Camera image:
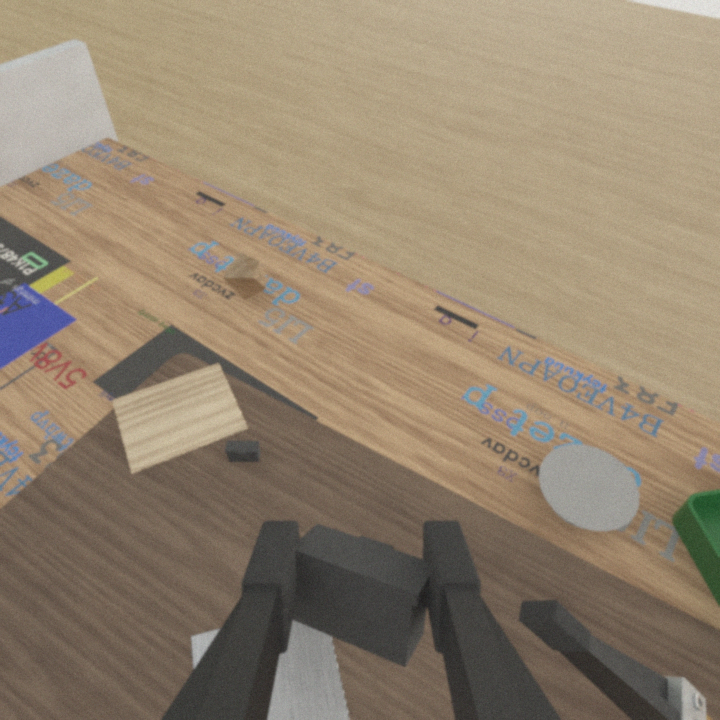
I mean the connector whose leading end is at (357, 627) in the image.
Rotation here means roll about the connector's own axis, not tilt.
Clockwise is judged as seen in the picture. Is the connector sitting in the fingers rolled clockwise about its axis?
Yes
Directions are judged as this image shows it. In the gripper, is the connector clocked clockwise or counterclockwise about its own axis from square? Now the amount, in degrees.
Clockwise, 25.8°
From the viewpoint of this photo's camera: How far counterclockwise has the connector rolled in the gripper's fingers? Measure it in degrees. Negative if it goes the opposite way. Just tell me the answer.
-25.8
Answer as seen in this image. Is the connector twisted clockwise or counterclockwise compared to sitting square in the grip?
Clockwise
